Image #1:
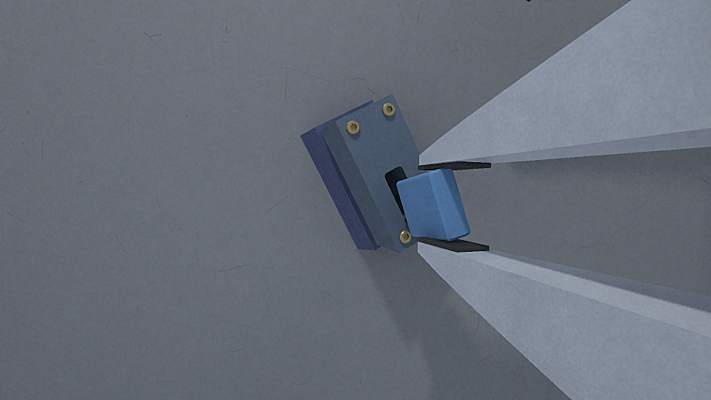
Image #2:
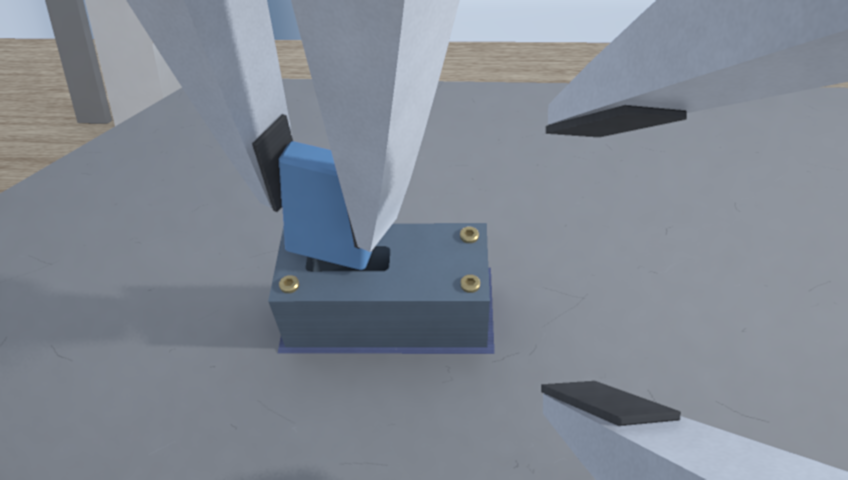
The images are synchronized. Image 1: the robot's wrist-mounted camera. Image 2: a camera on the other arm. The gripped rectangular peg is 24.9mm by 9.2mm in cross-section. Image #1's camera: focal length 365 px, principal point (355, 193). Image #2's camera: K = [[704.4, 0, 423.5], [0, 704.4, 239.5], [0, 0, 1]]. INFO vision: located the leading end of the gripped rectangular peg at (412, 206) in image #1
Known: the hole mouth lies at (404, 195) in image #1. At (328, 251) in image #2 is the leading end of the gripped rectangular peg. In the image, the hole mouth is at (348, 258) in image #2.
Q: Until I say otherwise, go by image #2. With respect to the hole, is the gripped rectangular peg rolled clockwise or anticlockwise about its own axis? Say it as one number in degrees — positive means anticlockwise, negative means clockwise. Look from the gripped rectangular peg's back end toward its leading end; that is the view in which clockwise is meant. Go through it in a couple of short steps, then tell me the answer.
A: Across its leading end, its midline runs from (291, 242) to (365, 260)
Matched to the hole, that would run from (289, 247) to (367, 254)
So it's rolled about 12° clockwise
So: -12
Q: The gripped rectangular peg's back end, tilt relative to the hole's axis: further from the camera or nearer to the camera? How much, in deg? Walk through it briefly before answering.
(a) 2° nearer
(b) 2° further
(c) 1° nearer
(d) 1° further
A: Leading end at (328, 251)
30 mm back along its center line: (328, 176)
If it were straight, that would be at (312, 181)
The difference has a component of 2.1 px further from the camera
At about 2.64 px/mm, that's 2.1 / 2.64 = 0.8 mm
Its back end leans asin(0.8 / 30) = 2° that way, so its leading end points nearer to the camera
So: b
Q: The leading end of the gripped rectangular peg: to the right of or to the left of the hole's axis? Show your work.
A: Leading end at (328, 251), hole at (348, 258)
Gap along the axis ≈ 3.4 mm
Pushed straight in, it lands at (330, 258)
Its miss has a component of 17.5 px to the left
Scale that way ≈ 3.33 px/mm
Offset = 17.5 / 3.33 = 5.3 mm
So: left
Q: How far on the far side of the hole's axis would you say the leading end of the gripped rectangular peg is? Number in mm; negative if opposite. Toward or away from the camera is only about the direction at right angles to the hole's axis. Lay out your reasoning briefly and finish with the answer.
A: Image #2: leading end at (328, 251), hole at (348, 258)
Image #1: leading end at (412, 206), hole at (404, 195)
Let g be the gap along the axis, d the offset away from image #2's camera, and s the offset to the right in image #2
s ≈ -5.3 mm
In image #2 it looks 3.4 mm out along the axis: 0.63 g + 0.78 d + 0.02 s = 3.4
In image #1 it looks 3.9 mm out along the axis: 0.46 g - 0.61 d - 0.65 s = 3.9
Solving: g = 3.4 mm, d = 1.8 mm
So: 1.8
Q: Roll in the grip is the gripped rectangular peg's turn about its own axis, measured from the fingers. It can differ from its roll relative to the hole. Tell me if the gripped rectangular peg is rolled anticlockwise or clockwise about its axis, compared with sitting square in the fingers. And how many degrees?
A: 17° anticlockwise
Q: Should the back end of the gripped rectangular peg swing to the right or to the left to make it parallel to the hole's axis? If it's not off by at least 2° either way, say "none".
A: left
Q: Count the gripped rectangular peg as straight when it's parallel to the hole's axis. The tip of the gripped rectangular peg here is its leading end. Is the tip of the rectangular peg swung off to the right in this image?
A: No.
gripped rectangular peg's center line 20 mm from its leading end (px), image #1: (431, 205)
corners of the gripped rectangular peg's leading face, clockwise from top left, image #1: (397, 183), (412, 179), (427, 229), (412, 234)
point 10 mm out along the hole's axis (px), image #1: (415, 195)
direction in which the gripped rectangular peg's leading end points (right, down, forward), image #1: [-0.21, 0.07, 0.97]
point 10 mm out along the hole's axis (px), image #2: (343, 237)
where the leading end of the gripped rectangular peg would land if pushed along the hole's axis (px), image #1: (408, 206)
